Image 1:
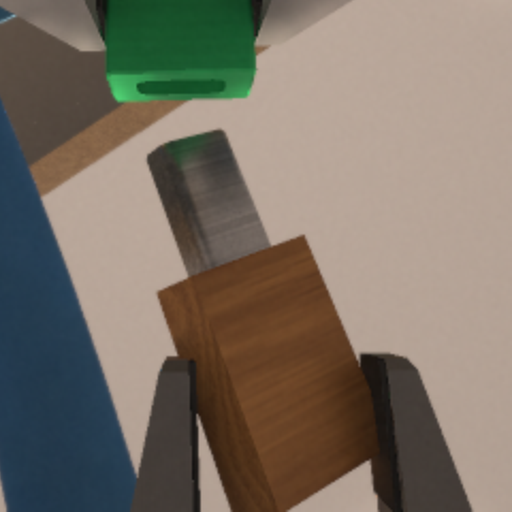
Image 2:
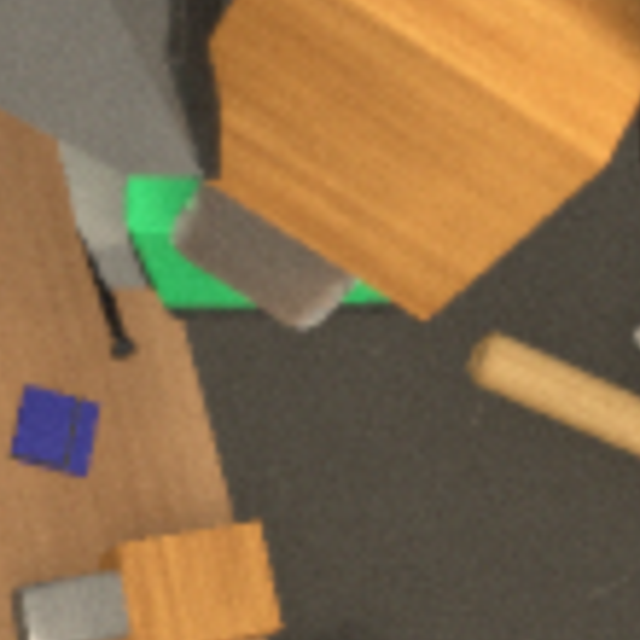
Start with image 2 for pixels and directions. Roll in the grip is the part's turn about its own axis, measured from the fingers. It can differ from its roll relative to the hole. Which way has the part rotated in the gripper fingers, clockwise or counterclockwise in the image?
Clockwise

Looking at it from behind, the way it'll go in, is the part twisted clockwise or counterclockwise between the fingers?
clockwise

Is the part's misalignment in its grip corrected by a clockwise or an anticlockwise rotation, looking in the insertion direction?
Anticlockwise

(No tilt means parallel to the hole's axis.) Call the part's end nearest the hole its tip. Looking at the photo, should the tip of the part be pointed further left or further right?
It should be pointed further right.

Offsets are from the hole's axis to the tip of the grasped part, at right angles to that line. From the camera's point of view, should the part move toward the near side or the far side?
Toward the far side.

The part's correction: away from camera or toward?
Away from the camera.

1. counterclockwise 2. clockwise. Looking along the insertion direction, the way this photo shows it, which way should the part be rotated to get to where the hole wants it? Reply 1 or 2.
1
